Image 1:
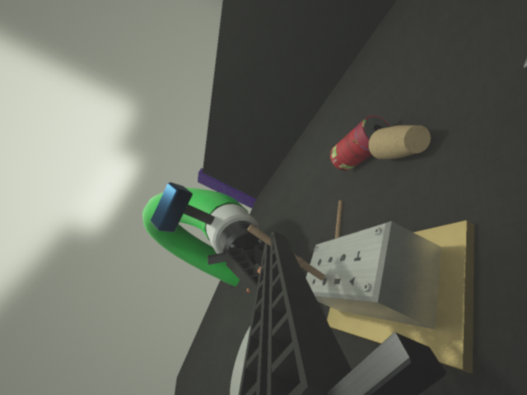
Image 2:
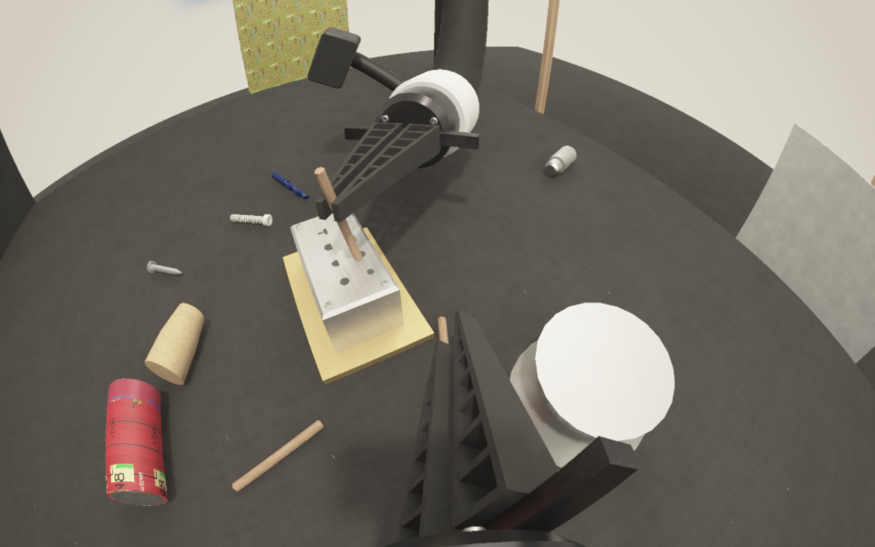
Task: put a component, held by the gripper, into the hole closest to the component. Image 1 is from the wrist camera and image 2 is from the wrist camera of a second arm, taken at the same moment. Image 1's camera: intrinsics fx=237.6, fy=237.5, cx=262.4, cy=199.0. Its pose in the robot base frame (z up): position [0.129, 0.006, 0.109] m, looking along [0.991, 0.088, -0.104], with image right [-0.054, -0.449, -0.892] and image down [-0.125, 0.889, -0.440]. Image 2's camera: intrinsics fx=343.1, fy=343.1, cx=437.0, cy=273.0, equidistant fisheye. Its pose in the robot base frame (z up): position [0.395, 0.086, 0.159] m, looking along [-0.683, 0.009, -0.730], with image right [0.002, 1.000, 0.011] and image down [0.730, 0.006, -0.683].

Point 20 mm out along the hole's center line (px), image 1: [296, 268]
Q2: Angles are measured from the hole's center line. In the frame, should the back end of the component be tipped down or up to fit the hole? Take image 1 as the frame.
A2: down
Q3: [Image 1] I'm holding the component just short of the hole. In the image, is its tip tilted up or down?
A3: Down
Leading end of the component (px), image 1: [323, 277]
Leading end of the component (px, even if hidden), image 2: [358, 257]
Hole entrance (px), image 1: [324, 281]
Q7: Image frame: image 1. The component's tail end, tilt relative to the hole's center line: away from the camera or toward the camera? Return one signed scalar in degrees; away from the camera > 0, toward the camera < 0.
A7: 3.8
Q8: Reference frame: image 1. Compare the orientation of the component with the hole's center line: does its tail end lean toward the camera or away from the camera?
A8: Away
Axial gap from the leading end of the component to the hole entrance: 0.4 mm
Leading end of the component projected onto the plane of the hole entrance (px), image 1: [323, 278]
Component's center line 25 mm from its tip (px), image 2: [342, 223]
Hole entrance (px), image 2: [360, 254]
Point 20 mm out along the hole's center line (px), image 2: [355, 224]
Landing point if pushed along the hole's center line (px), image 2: [358, 258]
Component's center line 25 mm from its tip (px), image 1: [290, 255]
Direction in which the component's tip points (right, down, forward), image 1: [0.82, 0.57, 0.01]
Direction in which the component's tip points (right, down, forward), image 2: [0.12, 0.59, 0.79]
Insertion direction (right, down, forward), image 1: [0.89, 0.44, 0.10]
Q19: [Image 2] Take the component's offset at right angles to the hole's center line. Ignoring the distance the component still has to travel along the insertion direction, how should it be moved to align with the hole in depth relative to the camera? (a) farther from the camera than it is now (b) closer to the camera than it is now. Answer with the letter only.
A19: a
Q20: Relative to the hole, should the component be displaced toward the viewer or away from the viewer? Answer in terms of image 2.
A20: Away from the viewer
